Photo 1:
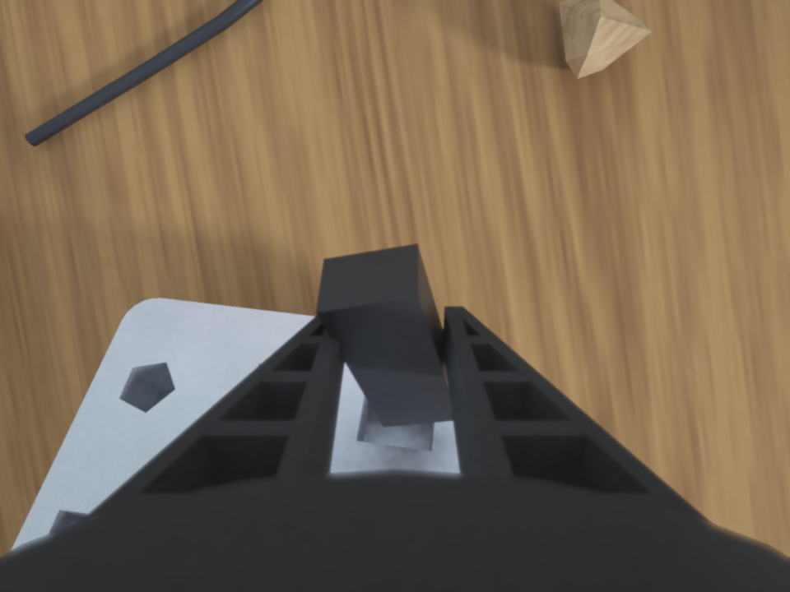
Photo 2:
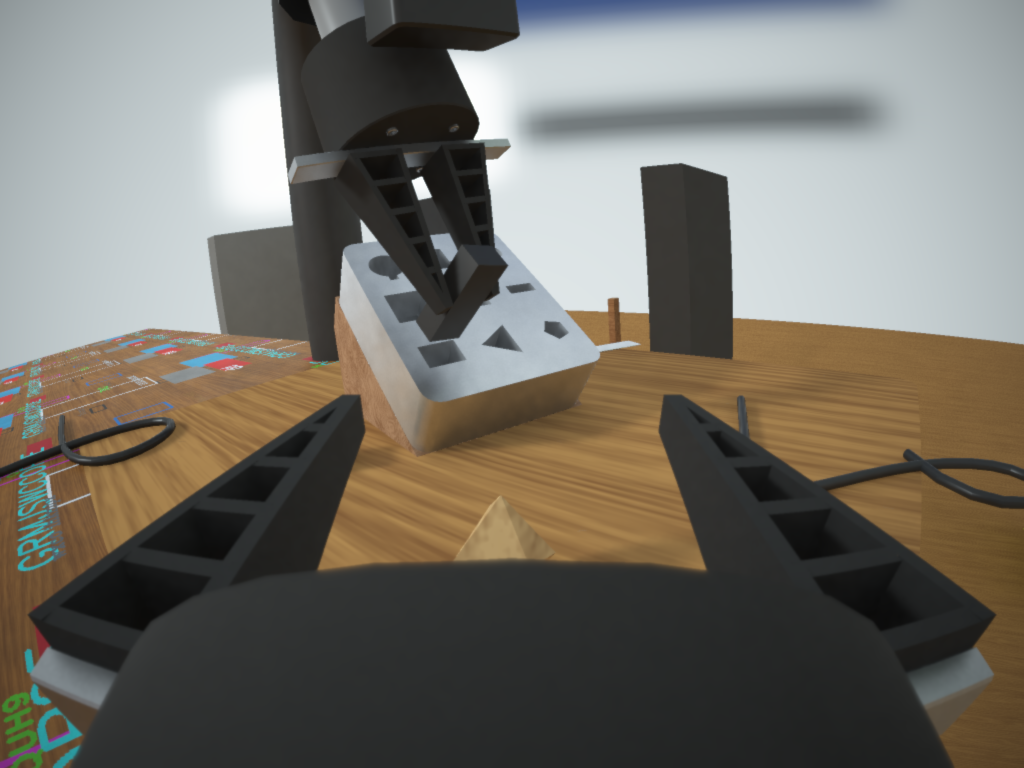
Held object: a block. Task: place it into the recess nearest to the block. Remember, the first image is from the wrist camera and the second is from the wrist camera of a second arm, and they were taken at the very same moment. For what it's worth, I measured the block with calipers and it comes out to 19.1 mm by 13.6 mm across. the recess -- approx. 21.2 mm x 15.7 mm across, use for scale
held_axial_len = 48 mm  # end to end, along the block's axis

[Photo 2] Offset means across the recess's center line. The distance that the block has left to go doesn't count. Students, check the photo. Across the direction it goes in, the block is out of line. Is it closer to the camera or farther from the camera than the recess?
Closer
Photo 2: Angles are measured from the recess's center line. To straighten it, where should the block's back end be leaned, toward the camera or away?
It should be leaned toward the camera.
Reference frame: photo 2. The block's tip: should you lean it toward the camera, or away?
away
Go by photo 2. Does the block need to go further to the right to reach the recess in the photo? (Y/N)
Y
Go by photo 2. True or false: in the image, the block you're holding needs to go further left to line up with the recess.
False
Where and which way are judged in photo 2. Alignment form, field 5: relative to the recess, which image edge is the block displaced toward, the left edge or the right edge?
Left edge
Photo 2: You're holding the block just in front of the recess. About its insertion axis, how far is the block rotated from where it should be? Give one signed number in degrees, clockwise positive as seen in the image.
-8°
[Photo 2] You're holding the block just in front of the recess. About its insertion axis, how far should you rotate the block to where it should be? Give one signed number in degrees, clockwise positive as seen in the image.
+8°
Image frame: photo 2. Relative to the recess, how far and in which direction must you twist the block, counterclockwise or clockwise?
Twist it 8° clockwise.
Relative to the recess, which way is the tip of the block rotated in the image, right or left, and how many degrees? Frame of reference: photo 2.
Left, 16 degrees
